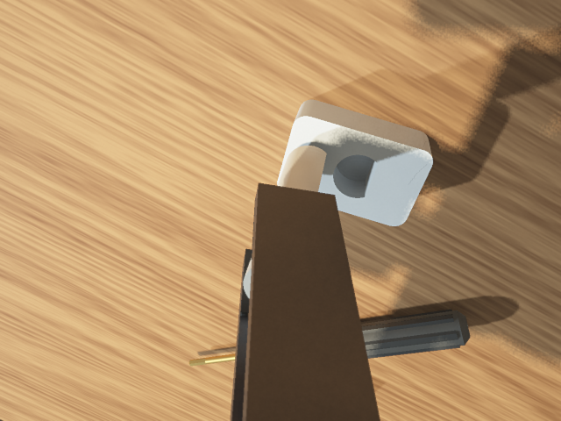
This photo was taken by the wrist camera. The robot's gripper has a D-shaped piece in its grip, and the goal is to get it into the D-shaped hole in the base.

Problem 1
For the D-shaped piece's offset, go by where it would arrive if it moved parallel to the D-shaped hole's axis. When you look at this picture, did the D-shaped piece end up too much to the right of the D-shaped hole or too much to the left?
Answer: left
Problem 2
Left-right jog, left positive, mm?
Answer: -17 mm
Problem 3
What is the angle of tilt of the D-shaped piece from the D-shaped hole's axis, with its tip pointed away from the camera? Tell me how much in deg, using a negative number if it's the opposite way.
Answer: -2
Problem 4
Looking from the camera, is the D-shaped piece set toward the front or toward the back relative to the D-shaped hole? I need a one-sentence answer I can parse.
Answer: It is set toward the front.
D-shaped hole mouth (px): (357, 177)
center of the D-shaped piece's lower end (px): (309, 166)
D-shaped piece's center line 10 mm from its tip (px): (305, 181)
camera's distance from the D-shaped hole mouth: 17.3 cm
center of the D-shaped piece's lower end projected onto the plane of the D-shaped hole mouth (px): (310, 160)
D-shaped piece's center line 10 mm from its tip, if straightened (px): (305, 180)
